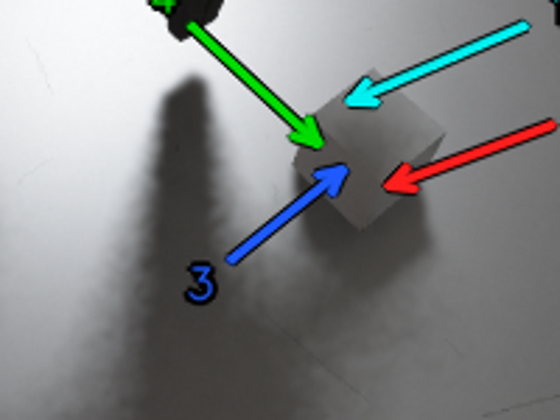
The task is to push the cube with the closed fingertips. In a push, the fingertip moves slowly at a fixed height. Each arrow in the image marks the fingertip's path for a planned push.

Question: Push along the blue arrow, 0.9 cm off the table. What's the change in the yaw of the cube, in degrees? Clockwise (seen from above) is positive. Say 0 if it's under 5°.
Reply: 0
